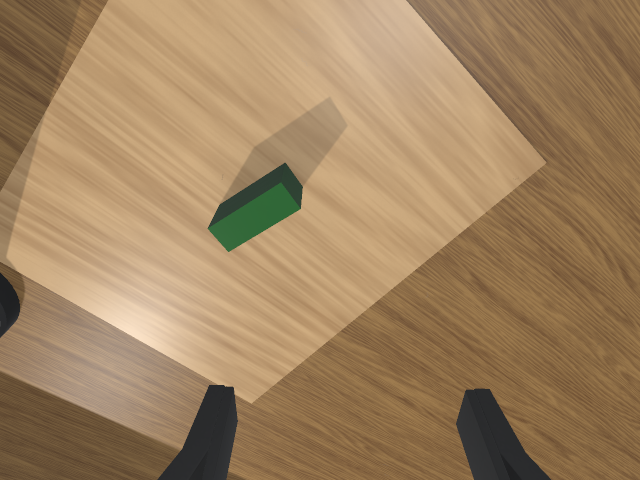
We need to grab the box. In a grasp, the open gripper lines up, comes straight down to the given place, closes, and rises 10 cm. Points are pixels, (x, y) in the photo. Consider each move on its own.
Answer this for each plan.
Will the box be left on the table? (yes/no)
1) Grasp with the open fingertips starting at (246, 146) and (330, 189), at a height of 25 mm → yes
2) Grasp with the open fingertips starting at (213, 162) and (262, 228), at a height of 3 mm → no
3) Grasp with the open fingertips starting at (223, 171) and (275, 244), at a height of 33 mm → no
